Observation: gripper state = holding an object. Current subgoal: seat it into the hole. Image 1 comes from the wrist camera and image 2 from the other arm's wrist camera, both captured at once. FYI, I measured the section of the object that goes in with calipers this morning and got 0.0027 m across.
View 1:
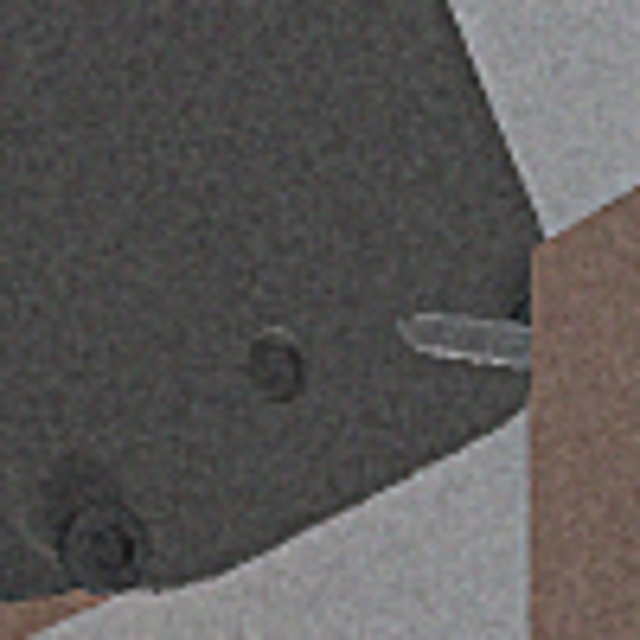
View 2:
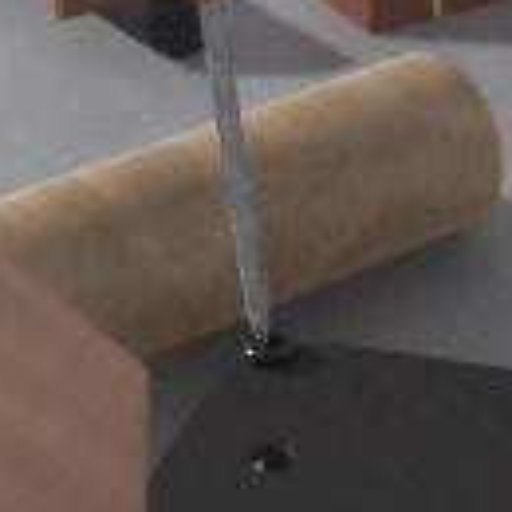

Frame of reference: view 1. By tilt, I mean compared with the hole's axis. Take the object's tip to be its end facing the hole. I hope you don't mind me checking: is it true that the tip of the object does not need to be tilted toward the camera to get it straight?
No
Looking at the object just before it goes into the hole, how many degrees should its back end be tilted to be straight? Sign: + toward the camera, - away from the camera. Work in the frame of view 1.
-10°
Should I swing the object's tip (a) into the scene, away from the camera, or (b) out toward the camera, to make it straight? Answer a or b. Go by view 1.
b
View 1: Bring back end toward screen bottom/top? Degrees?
Toward screen top, 12°
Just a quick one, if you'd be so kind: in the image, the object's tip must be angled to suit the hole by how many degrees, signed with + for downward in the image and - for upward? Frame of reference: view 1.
+12°
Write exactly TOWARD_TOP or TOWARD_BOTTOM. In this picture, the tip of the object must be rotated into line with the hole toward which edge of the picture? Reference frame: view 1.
TOWARD_BOTTOM
